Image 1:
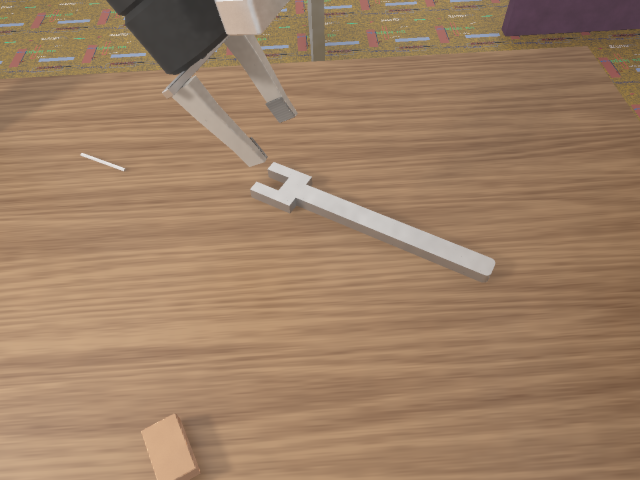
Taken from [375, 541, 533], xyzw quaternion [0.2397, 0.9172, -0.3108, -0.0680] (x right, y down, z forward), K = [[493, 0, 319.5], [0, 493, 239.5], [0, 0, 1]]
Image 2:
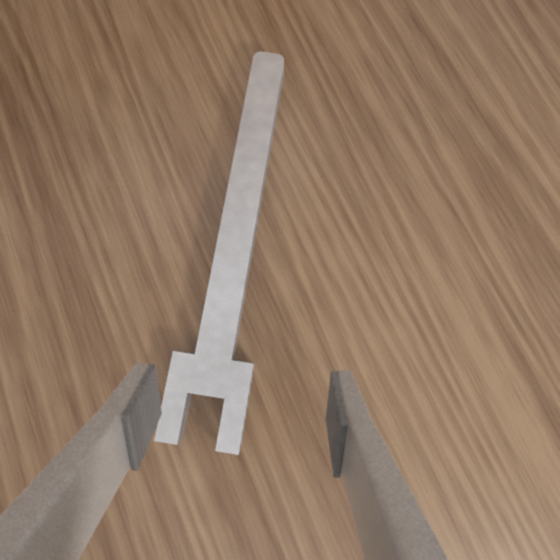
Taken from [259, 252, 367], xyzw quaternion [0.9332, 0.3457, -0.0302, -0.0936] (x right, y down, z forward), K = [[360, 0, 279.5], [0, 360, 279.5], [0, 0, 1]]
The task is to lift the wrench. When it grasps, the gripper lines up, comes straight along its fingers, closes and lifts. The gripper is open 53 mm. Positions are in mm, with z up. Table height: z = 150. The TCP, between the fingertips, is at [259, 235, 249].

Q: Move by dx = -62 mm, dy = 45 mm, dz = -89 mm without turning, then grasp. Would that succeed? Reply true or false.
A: true

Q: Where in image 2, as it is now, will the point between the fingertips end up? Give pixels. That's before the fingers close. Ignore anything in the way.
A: [229, 245]
